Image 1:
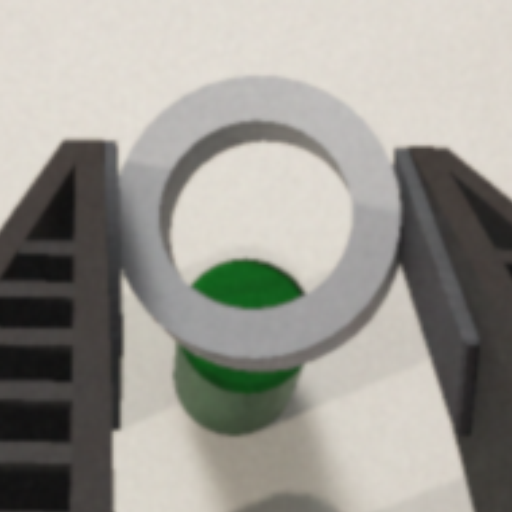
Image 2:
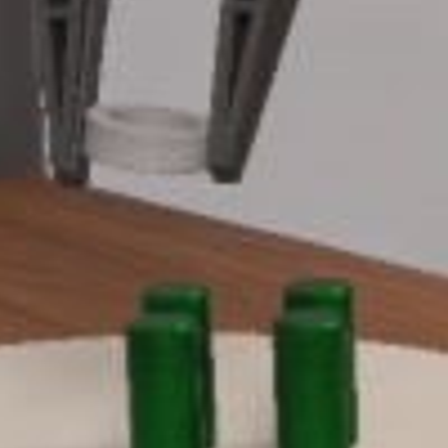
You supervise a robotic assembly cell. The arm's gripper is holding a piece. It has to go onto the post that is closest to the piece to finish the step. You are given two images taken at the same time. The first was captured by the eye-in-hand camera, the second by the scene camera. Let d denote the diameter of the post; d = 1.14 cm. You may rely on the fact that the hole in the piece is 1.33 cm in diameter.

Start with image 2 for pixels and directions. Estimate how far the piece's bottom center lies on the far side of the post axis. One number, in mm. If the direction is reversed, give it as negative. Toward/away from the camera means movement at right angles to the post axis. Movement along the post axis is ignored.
-2
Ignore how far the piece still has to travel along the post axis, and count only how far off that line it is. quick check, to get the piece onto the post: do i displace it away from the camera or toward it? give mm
away from the camera, 2 mm
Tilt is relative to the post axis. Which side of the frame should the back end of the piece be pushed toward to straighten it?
Left
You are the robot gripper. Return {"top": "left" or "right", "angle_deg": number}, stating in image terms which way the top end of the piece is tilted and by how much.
{"top": "right", "angle_deg": 9}
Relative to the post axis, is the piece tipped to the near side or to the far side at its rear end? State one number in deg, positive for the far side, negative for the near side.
-2
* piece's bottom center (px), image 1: (263, 232)
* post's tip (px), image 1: (246, 323)
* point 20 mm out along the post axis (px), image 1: (259, 273)
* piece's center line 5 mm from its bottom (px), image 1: (256, 217)
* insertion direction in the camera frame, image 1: [-0.01, 0.27, 0.96]
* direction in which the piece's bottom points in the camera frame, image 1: [0.15, 0.26, 0.95]
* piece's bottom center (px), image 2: (148, 158)
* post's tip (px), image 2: (160, 320)
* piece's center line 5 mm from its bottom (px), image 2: (152, 126)
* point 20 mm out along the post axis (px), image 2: (153, 191)
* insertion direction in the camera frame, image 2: [0.04, 0.96, 0.28]
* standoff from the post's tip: 25 mm
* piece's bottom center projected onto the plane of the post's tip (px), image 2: (157, 323)
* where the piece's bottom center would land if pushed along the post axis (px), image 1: (247, 302)
